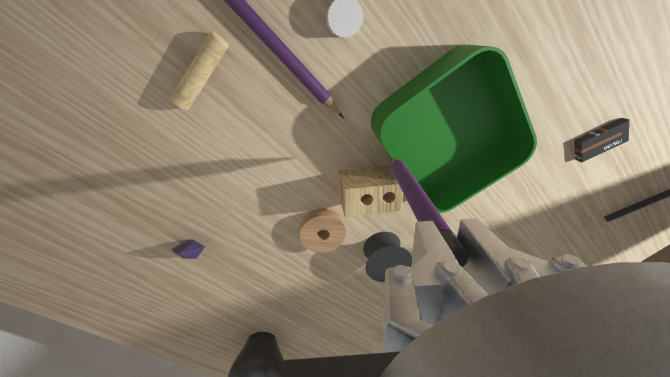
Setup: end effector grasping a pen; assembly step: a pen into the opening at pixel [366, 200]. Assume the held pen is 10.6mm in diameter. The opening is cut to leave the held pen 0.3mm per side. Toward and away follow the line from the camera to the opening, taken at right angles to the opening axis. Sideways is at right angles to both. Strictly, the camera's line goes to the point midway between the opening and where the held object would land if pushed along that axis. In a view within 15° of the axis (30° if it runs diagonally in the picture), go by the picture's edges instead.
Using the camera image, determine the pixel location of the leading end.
(392, 158)
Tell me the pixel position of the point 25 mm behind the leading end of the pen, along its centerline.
(398, 167)
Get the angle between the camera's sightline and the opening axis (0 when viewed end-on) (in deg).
34
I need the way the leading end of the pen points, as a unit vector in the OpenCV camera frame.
[0.02, -0.37, 0.93]
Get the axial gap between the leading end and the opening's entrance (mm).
1.7
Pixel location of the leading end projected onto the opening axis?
(367, 201)
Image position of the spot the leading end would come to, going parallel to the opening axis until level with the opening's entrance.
(392, 157)
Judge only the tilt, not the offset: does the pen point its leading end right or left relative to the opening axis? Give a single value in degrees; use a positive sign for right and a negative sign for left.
4
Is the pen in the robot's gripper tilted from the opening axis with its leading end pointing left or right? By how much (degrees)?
4° right
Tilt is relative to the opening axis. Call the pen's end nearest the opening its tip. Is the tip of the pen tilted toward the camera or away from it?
away
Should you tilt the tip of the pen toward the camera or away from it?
toward
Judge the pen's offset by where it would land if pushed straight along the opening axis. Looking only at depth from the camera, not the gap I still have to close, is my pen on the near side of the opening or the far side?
It's on the near side.
